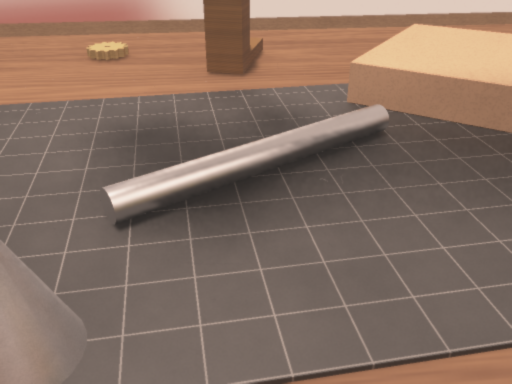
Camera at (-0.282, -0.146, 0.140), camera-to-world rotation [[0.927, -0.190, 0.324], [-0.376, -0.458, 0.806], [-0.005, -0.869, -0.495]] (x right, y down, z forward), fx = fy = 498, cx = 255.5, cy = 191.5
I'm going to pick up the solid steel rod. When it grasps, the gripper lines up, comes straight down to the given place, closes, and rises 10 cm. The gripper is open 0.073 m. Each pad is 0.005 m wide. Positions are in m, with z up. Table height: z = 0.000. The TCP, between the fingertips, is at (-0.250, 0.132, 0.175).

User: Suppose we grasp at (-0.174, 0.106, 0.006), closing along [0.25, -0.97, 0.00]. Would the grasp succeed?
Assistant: Yes
